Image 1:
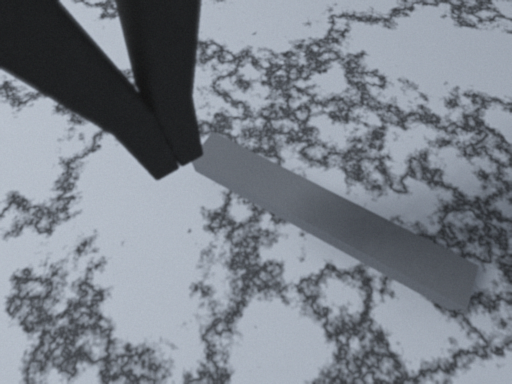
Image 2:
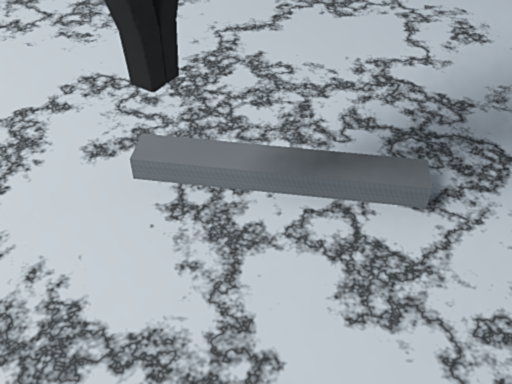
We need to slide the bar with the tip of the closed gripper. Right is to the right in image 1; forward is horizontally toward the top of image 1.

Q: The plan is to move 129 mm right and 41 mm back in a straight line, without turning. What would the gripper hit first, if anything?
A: Nothing
